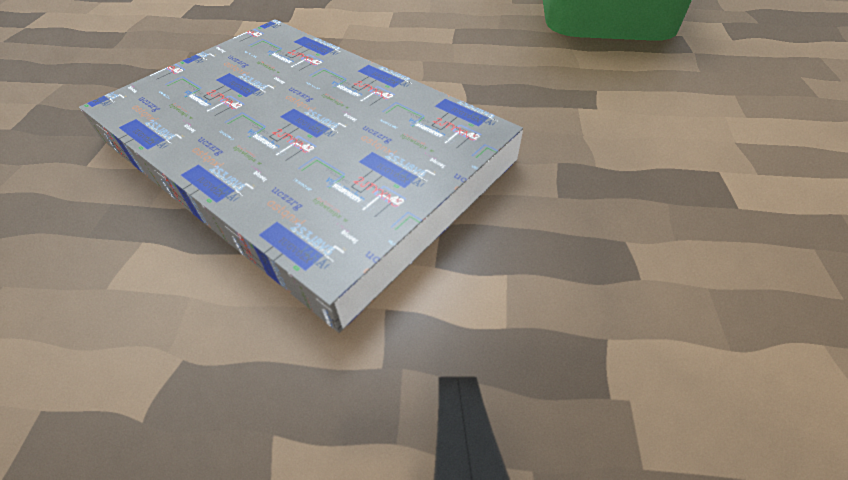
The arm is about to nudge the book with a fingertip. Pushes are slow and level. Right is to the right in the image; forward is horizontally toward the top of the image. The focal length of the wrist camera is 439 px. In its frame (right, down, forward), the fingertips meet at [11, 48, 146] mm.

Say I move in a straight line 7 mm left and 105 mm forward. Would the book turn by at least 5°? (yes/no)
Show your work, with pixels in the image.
The push goes from [457, 383] to [432, 170].
In the image, it goes mostly up.
The center of mass is at [298, 133].
The push's line passes right of the center of mass.
Pushing up, right of the center of mass, turns it counterclockwise.
Answer: yes

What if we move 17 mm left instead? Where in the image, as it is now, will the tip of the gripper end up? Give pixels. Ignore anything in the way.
[404, 383]

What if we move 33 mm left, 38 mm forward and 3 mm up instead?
[366, 281]

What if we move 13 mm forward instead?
[455, 348]
